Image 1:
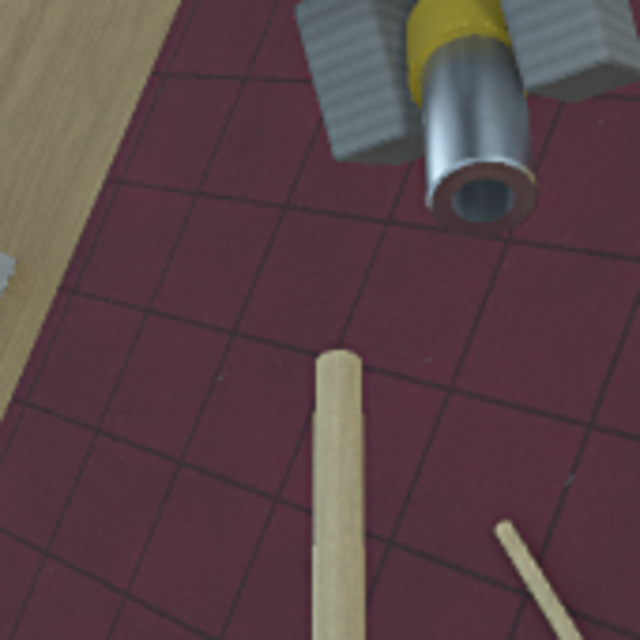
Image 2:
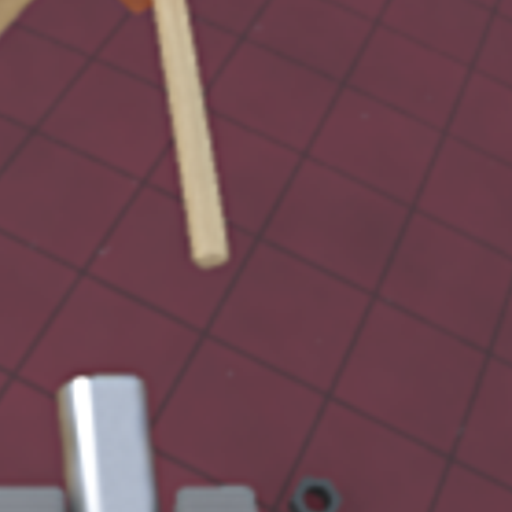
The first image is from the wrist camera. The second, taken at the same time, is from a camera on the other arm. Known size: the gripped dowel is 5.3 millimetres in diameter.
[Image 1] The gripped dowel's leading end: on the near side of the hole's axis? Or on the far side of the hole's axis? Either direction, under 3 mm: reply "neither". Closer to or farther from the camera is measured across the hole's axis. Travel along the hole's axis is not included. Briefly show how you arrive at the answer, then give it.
Image 1: tip at [338, 363], hole at [483, 200]
Image 2: tip at [211, 260], hole at [101, 387]
Let g be the gap along the axis, d the offset away from image 1's camera, and s the offset to the right in image 1
s ≈ -17.7 mm
In image 1 it looks 16.3 mm out along the axis: 0.7 g + 0.72 d + 0.06 s = 16.3
In image 2 it looks 17.5 mm out along the axis: 0.96 g - 0.25 d - 0.11 s = 17.5
Solving: g = 17.9 mm, d = 6.7 mm
Answer: far side
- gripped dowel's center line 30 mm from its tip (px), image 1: [338, 596]
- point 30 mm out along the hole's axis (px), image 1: [503, 403]
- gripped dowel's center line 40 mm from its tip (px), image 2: [176, 45]
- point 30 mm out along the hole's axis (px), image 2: [81, 205]
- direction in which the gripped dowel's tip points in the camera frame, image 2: [0.10, 0.94, -0.34]
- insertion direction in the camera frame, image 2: [0.10, 0.94, -0.34]
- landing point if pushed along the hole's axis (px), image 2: [228, 371]
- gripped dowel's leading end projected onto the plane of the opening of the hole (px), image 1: [338, 249]
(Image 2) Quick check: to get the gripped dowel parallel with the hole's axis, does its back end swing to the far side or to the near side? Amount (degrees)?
0°
